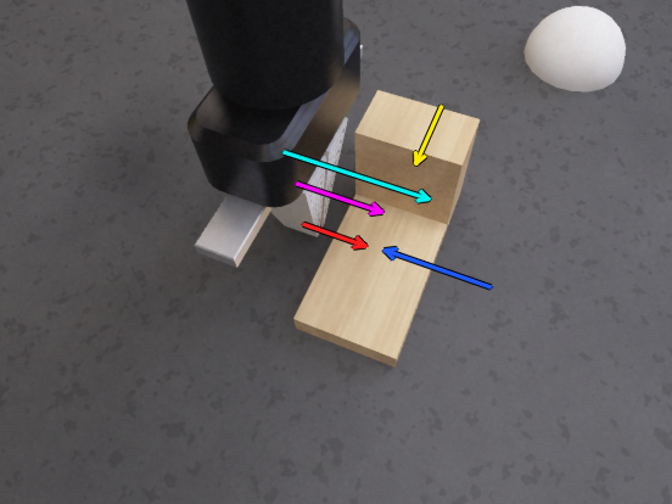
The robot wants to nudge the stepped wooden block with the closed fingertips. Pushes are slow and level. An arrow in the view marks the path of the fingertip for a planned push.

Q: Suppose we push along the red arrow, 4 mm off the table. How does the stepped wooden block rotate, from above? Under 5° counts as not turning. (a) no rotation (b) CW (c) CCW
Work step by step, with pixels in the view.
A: The push goes from (304, 224) to (364, 245).
In the view, it goes mostly right.
The center of mass is at (399, 203). Projected to the push's height, it's at (397, 221).
The push's line passes below the center of mass.
Pushing right, below the center of mass, turns it counterclockwise.
Answer: c
